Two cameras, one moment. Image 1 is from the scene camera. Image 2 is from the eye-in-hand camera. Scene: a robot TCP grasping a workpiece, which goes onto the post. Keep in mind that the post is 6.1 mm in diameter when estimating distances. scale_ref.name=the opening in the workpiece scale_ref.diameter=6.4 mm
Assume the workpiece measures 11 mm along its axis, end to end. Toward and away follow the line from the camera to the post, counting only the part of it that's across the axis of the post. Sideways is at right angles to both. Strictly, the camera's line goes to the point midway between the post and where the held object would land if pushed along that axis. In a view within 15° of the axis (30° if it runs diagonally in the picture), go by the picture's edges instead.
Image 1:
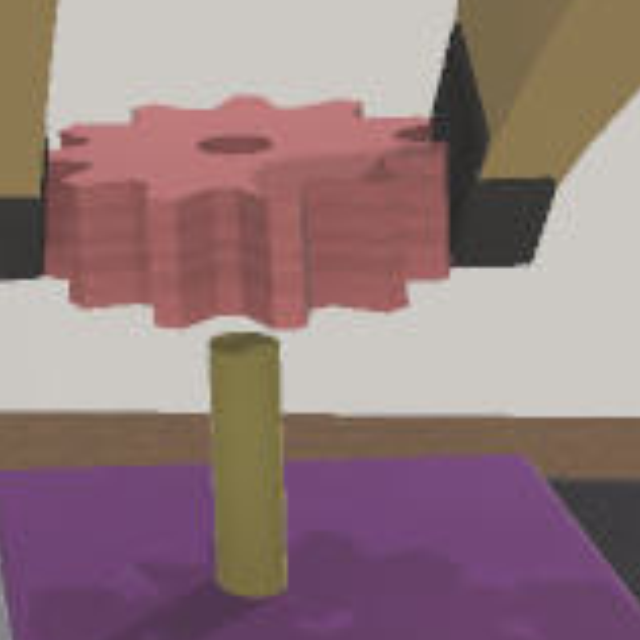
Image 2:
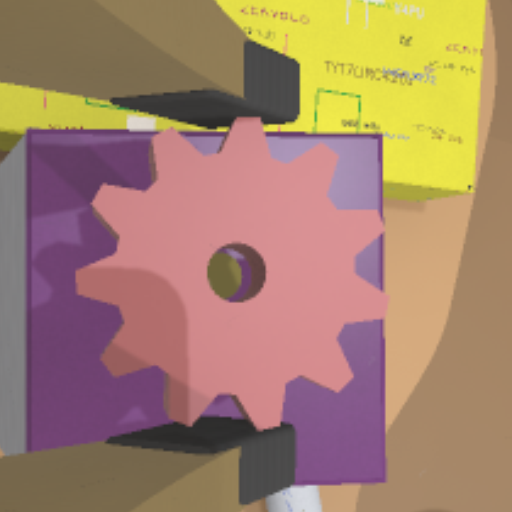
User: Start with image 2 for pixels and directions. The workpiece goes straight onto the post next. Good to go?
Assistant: Yes. It's lined up and straight, so guide it straight on.
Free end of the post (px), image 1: (243, 343)
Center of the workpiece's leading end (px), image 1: (241, 265)
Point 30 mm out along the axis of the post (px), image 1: (232, 22)
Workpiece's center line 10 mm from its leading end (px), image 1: (235, 159)
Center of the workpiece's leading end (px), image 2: (224, 275)
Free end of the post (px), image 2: (218, 276)
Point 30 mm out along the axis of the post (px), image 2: (251, 272)
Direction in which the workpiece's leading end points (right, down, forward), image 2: [-0.13, 0.04, 0.99]
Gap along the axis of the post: 7.4 mm
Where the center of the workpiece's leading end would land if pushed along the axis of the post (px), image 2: (218, 276)
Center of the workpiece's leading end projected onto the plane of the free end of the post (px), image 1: (244, 343)
